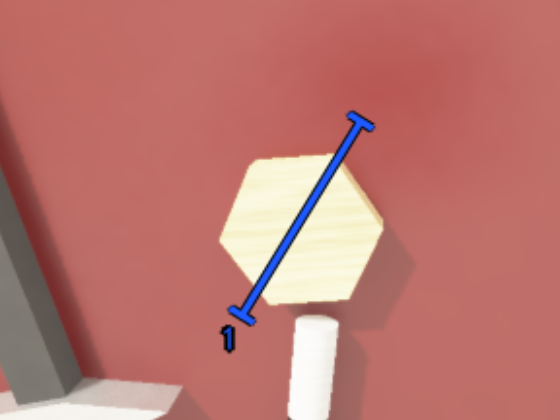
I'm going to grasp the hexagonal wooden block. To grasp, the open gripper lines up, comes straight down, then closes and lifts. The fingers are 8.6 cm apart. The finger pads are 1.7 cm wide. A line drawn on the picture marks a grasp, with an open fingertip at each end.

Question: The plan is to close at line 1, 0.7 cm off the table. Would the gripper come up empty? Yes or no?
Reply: No
